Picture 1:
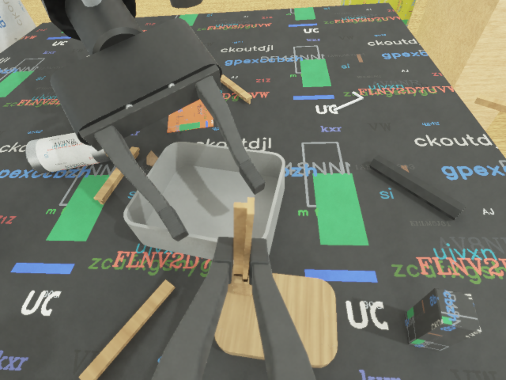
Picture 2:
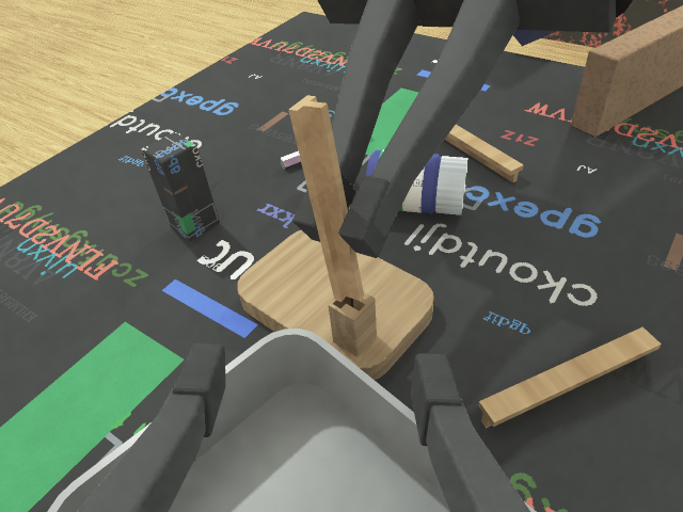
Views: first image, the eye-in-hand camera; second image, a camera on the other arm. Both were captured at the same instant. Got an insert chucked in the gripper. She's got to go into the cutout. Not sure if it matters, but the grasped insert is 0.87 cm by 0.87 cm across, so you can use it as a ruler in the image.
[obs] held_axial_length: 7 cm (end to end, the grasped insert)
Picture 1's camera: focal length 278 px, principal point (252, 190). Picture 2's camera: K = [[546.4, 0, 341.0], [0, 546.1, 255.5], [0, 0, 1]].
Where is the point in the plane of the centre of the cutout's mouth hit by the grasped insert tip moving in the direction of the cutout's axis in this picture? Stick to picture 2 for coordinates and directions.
(352, 301)

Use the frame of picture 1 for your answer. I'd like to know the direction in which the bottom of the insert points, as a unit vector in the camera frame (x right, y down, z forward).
[-0.05, 0.63, 0.78]

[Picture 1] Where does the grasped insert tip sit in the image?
(240, 271)

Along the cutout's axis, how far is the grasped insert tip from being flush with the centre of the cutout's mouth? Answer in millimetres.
3.4 mm

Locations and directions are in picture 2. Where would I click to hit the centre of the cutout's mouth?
(351, 301)

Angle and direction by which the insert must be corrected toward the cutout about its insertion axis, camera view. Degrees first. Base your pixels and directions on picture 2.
7.1° clockwise

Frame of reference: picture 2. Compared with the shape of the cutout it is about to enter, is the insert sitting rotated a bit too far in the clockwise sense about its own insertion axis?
No

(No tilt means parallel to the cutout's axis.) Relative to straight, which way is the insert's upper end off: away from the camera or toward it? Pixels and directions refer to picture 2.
Its upper end is off away from the camera.

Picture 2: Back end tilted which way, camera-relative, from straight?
Away from the camera.

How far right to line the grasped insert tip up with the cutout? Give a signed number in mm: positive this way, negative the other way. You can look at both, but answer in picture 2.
-0.2

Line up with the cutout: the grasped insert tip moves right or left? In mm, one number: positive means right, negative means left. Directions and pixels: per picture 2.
-0.2

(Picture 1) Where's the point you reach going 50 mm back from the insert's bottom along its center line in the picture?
(242, 230)

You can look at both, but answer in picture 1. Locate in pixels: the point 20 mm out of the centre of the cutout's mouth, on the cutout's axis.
(238, 259)

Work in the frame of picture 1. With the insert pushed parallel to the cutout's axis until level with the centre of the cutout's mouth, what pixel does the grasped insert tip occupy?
(241, 274)

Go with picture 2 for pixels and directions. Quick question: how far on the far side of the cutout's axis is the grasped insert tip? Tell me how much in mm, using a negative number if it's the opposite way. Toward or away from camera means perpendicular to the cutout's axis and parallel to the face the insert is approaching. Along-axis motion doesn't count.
+0.1

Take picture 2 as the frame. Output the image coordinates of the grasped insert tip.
(351, 294)

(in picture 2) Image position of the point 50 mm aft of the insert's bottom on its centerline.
(325, 170)

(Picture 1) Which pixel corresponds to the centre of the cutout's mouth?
(241, 273)

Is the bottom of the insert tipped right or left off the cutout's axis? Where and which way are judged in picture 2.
Right

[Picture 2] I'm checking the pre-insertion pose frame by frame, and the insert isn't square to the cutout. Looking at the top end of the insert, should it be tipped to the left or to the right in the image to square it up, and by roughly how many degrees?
To the right, about 5.1°

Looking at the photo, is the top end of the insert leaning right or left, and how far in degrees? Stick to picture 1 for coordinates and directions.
Right, 6.5°
